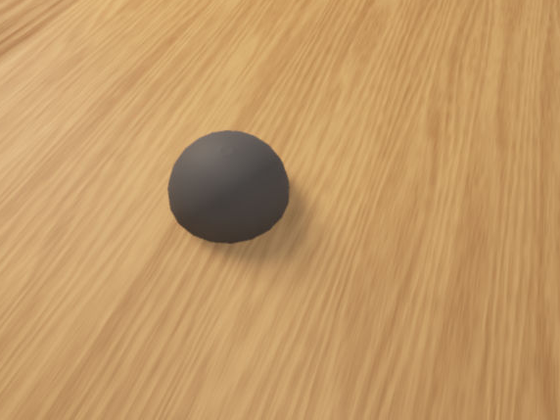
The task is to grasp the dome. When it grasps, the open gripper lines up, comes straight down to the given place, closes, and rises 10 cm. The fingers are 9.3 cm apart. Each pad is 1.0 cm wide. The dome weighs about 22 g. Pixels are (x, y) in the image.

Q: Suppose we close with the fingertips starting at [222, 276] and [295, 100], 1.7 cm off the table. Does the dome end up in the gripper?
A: No
